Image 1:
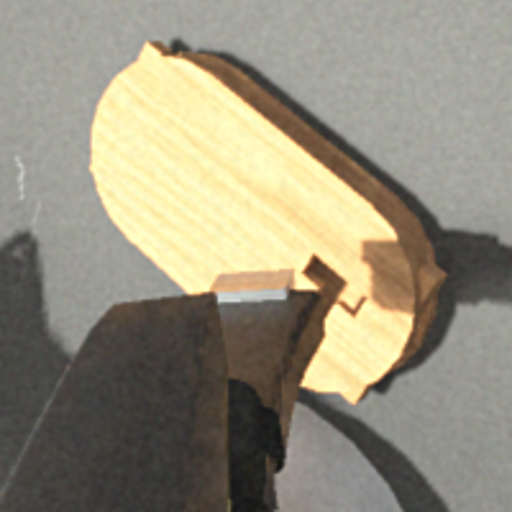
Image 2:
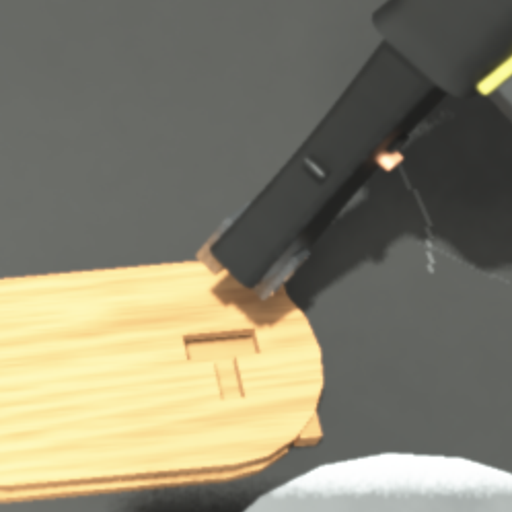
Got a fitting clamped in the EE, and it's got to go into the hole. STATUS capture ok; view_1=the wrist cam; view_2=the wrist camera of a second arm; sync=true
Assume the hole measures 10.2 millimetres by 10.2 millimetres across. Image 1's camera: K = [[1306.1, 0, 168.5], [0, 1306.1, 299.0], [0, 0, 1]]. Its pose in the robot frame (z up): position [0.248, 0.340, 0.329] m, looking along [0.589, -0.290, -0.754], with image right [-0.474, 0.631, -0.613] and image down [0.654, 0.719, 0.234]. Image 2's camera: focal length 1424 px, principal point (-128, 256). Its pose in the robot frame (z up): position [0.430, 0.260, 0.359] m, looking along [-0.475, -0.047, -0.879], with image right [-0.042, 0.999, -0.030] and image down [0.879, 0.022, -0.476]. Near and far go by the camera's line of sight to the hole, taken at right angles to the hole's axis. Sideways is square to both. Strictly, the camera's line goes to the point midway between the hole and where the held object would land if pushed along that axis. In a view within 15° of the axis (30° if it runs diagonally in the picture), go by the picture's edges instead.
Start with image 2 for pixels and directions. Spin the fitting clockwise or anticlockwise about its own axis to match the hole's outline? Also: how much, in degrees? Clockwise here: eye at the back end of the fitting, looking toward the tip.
Clockwise, 36.5°

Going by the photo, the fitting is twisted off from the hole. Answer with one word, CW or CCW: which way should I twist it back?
CW

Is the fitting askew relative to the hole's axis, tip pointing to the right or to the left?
Left

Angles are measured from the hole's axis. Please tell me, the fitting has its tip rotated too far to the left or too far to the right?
Too far to the left.

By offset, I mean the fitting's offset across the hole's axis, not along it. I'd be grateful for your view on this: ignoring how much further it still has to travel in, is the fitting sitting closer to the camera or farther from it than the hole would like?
farther

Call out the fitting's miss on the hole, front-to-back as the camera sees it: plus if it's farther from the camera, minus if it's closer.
+3.9 mm

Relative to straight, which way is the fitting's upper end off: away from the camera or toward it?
Its upper end is off away from the camera.

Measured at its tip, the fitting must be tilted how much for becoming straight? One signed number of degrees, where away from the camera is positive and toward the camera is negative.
+21.1°

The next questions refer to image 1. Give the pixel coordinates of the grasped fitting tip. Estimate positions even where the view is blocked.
(261, 305)

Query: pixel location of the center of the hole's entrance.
(323, 302)

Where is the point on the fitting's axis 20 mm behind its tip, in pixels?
(233, 364)

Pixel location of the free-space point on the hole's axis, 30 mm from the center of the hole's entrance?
(197, 359)

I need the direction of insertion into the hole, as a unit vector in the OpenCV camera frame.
[0.61, -0.23, 0.75]

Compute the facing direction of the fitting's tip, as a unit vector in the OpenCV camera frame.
[0.22, -0.33, 0.92]

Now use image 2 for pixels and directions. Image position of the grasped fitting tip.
(241, 270)

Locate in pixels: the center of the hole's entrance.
(225, 364)

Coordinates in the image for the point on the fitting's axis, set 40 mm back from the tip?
(435, 48)

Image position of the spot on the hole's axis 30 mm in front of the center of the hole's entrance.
(272, 263)

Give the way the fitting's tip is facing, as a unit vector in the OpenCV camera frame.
[-0.35, 0.61, 0.71]

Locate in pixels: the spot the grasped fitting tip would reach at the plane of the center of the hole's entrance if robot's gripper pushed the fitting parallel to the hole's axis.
(214, 333)

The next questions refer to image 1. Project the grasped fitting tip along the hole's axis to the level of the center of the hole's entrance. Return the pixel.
(336, 273)
